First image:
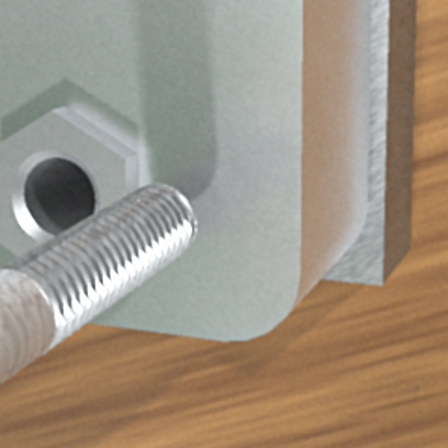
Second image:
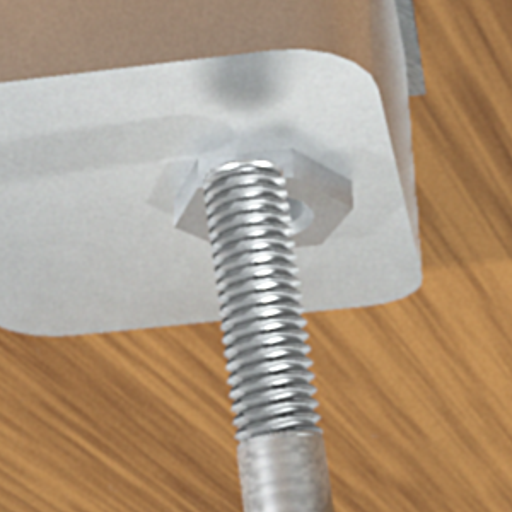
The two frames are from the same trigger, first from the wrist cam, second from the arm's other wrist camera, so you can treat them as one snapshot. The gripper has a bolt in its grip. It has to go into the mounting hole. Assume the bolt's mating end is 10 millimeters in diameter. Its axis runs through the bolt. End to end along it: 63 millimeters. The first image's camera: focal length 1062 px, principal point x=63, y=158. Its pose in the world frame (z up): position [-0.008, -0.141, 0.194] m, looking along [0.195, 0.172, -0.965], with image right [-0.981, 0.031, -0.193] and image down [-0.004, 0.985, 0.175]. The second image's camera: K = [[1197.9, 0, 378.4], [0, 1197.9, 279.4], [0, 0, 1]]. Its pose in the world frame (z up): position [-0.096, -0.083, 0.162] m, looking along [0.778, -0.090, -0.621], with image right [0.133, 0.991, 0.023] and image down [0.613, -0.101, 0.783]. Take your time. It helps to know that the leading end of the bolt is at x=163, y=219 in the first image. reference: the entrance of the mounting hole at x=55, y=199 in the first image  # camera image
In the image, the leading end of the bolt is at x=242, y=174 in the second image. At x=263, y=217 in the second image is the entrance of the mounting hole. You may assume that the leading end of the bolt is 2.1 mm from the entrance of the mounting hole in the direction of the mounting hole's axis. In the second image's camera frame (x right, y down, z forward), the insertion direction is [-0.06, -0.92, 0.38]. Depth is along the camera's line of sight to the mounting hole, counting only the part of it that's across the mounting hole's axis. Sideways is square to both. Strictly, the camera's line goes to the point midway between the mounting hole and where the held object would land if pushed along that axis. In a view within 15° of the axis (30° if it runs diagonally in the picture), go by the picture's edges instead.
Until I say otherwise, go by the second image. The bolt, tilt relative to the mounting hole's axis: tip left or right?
Left

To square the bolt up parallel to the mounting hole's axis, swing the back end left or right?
Left

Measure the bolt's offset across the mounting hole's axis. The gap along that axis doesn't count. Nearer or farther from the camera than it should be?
nearer

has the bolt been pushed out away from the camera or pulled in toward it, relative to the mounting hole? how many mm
pulled in toward the camera, 16.4 mm

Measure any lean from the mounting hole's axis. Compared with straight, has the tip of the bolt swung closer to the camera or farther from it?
closer

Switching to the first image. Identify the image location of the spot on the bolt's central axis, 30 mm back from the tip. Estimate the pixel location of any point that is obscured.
x=30, y=305

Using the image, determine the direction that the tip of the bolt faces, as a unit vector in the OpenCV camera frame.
[0.54, -0.25, 0.81]

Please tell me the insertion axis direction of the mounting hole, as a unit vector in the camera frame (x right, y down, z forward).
[0.46, -0.17, 0.87]

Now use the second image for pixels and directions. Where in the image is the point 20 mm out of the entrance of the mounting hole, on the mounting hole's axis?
x=266, y=360

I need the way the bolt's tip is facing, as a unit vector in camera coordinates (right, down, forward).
[-0.16, -0.94, 0.30]

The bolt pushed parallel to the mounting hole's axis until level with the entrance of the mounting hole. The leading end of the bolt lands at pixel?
x=242, y=159

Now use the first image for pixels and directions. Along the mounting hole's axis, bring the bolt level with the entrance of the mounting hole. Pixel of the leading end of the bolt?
x=169, y=216
